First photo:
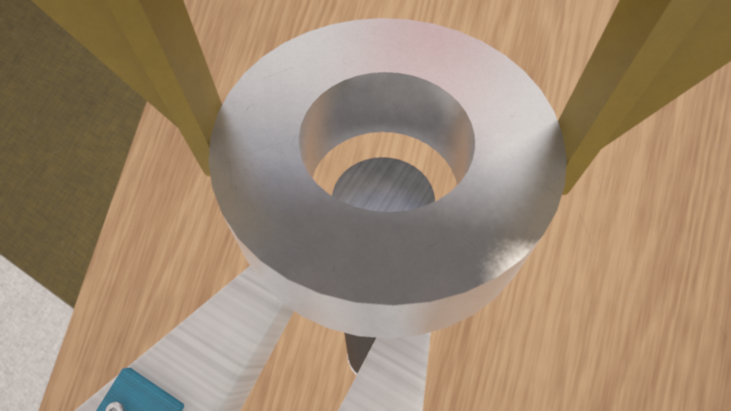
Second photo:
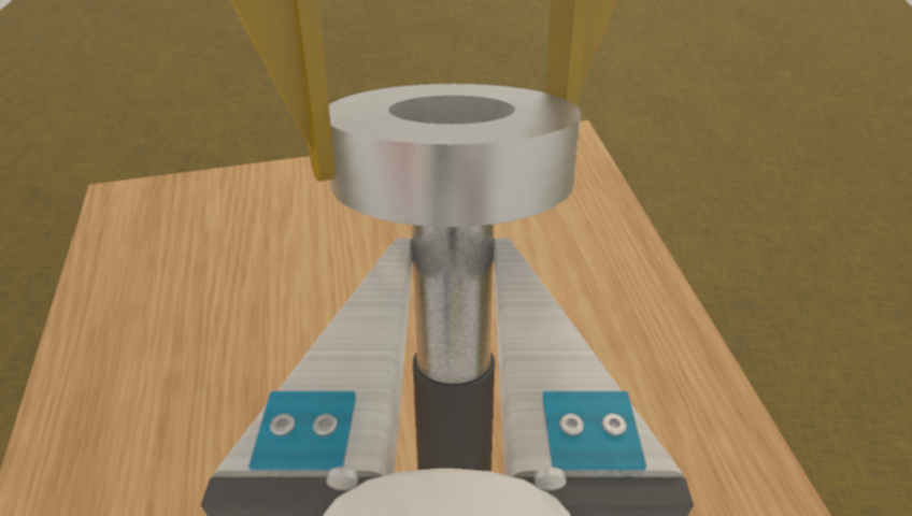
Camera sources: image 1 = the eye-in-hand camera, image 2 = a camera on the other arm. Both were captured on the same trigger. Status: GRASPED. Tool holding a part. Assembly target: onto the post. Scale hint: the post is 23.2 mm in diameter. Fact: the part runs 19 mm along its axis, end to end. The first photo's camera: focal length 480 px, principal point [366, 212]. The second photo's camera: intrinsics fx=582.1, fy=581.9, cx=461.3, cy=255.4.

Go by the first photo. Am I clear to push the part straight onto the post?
Yes. It's lined up and straight, so guide it straight on.
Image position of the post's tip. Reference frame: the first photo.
[383, 199]
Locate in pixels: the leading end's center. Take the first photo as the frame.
[383, 190]
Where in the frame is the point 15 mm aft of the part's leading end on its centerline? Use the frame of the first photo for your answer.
[386, 148]
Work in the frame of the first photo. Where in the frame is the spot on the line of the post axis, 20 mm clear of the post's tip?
[386, 143]
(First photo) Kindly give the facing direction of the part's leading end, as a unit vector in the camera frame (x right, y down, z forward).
[0.00, 0.50, 0.87]
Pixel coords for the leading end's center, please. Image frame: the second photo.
[452, 178]
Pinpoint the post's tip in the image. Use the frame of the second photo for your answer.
[452, 191]
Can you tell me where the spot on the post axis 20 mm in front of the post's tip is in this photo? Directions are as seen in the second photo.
[451, 117]
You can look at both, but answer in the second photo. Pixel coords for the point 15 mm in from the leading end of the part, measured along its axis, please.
[451, 122]
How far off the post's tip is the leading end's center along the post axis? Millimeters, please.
3.7 mm
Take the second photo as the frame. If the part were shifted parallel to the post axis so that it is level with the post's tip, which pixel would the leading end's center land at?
[452, 191]
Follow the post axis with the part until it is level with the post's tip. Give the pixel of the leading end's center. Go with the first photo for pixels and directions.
[383, 199]
